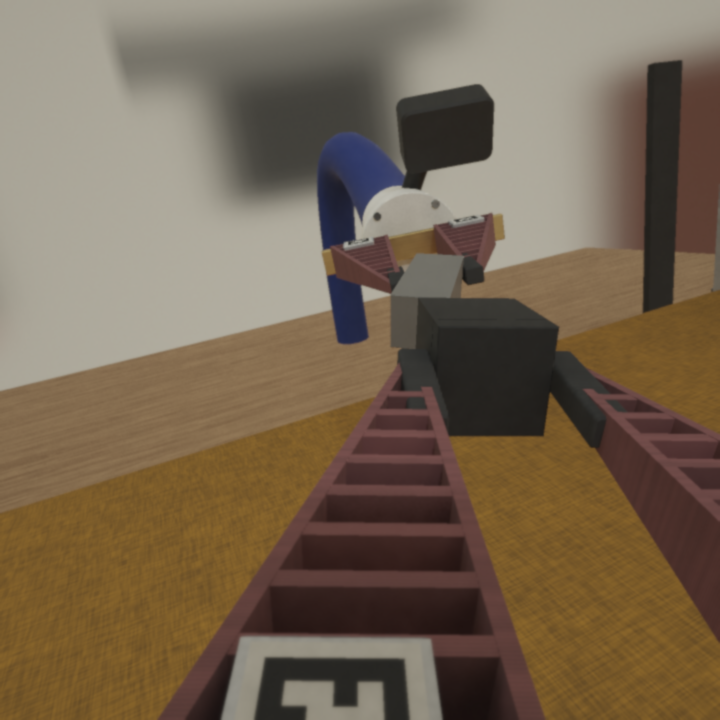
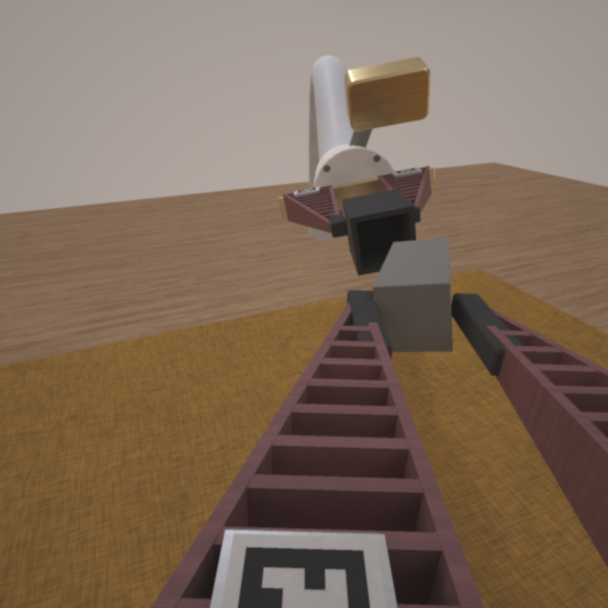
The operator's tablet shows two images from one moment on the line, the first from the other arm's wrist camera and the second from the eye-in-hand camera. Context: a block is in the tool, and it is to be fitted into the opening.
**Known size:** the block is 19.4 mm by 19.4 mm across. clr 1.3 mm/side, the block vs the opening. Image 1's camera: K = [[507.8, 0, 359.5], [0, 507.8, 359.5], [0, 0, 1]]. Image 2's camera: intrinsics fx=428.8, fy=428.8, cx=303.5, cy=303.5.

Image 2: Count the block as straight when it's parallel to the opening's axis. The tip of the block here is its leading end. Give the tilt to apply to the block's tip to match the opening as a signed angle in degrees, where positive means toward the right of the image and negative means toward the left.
-18°

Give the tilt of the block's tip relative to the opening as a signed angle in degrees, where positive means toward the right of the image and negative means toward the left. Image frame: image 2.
+18°

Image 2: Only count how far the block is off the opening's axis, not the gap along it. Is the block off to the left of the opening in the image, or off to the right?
It's off to the right.

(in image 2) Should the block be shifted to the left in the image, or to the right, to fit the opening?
It should be shifted to the left.

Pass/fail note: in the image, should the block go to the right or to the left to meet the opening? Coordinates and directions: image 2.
To the left

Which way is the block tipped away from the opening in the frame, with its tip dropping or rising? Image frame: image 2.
dropping

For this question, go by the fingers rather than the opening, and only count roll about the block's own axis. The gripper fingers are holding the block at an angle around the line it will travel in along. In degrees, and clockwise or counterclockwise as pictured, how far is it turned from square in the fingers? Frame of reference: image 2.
11 degrees, counterclockwise

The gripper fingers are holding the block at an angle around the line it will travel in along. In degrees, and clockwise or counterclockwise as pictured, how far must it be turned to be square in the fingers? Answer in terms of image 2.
11 degrees, clockwise
